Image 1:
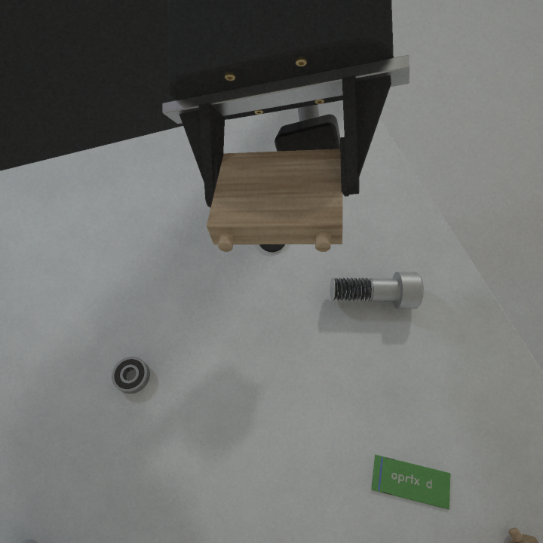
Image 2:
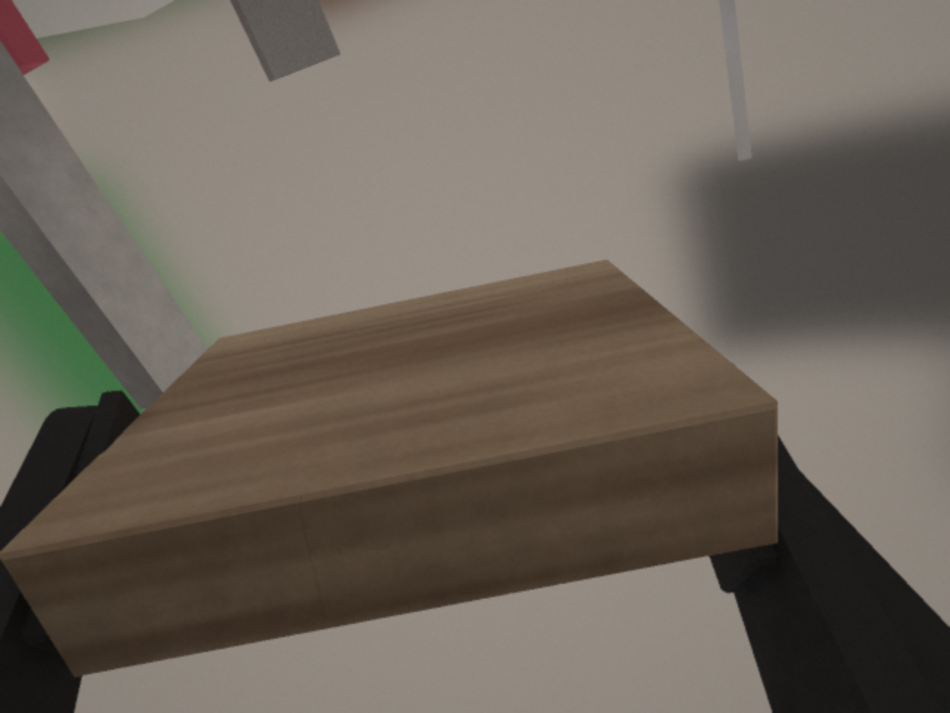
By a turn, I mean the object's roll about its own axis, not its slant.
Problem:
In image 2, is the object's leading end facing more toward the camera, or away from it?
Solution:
Away

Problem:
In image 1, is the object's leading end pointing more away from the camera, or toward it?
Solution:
Toward

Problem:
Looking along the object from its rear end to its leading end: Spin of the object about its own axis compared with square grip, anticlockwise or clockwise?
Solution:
Anticlockwise

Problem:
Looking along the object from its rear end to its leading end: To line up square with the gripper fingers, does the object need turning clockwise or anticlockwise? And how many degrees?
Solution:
9° clockwise
